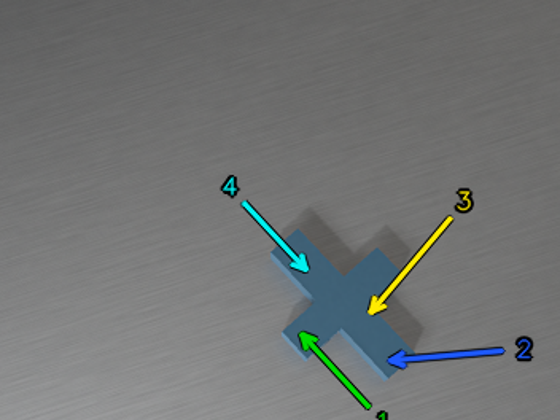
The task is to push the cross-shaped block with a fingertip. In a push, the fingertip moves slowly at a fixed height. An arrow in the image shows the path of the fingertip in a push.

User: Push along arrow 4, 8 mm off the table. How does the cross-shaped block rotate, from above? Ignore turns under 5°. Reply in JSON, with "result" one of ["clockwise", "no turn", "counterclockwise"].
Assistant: {"result": "no turn"}
